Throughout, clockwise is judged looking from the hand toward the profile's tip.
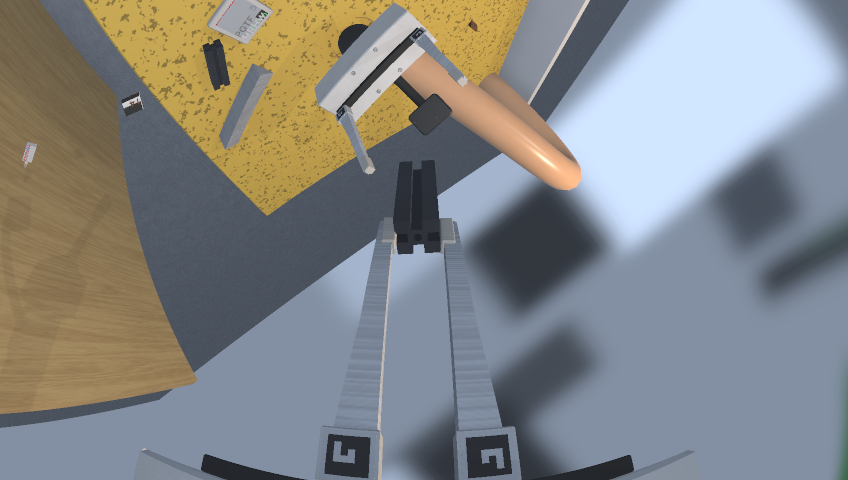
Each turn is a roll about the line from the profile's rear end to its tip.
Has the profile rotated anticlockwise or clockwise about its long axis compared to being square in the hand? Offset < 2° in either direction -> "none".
anticlockwise
